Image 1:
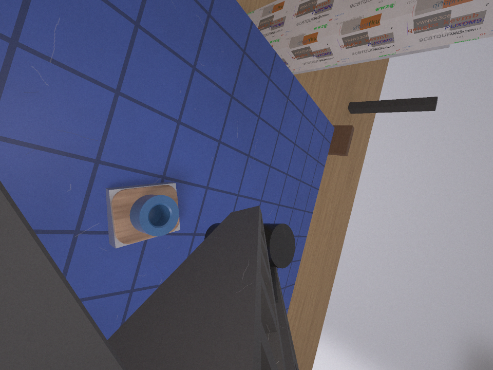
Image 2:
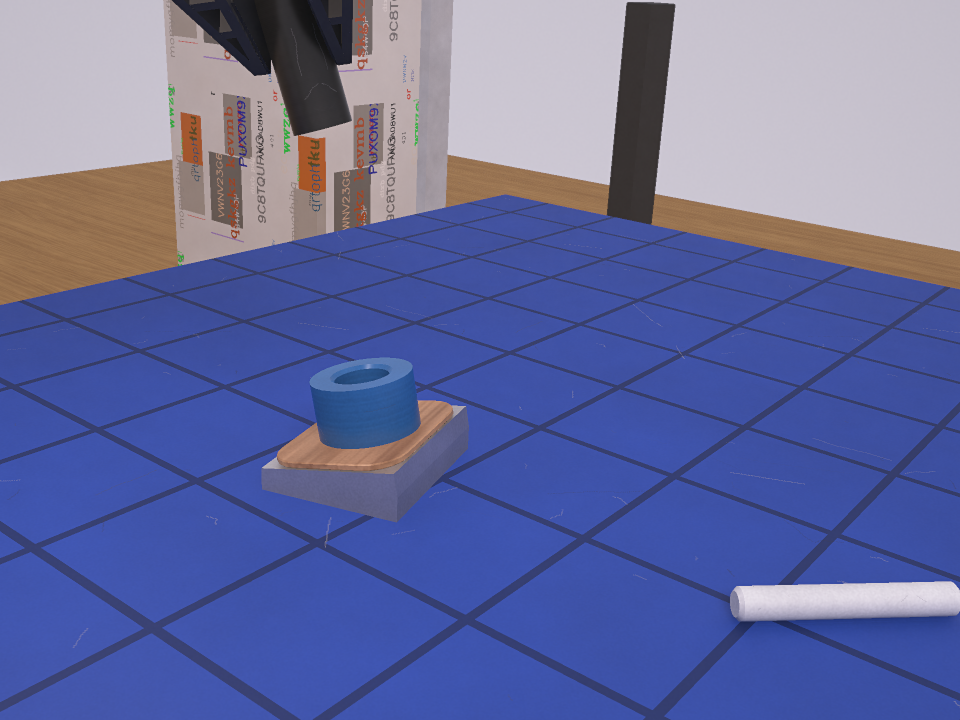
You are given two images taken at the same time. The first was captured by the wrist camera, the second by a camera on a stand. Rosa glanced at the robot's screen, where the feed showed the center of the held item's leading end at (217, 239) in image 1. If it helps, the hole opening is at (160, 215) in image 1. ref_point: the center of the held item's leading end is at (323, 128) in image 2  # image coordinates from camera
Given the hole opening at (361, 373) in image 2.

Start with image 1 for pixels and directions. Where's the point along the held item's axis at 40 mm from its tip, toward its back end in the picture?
(272, 244)
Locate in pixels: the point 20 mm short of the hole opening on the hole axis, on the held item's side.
(172, 217)
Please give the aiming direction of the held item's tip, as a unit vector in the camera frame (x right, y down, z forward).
[-0.71, 0.12, 0.70]
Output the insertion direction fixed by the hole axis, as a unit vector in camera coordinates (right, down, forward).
[-0.74, 0.01, 0.67]
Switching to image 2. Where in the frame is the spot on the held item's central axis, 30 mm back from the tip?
(294, 28)
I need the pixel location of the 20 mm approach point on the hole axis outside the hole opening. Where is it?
(351, 316)
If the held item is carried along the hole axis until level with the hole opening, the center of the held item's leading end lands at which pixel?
(364, 380)
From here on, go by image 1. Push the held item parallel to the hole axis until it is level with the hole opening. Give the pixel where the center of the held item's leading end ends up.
(153, 223)
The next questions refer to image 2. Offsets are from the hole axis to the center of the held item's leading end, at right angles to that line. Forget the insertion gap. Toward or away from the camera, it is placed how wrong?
Too much toward the camera
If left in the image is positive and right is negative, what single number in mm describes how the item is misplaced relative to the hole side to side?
-0.7 mm
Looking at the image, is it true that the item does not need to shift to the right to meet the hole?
Yes
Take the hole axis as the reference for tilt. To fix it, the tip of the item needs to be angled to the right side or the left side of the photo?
It needs to be angled to the left side.
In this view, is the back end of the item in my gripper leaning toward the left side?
Yes
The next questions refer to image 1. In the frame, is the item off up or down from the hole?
down
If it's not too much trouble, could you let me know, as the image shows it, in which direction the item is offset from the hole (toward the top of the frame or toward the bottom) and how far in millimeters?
Toward the bottom of the frame, 7.3 mm
